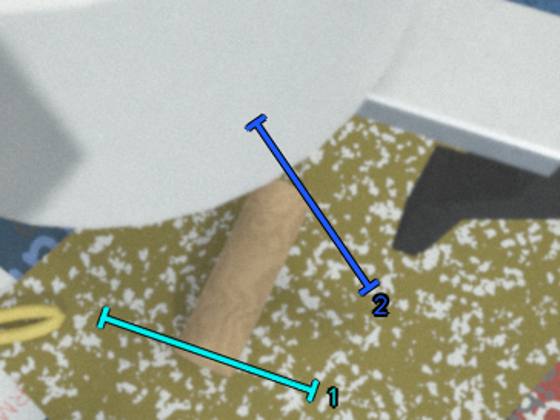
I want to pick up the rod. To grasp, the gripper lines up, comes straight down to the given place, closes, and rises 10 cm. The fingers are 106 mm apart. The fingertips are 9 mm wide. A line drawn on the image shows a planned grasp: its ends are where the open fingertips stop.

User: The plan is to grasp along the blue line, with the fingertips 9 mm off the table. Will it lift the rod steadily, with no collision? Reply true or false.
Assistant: false
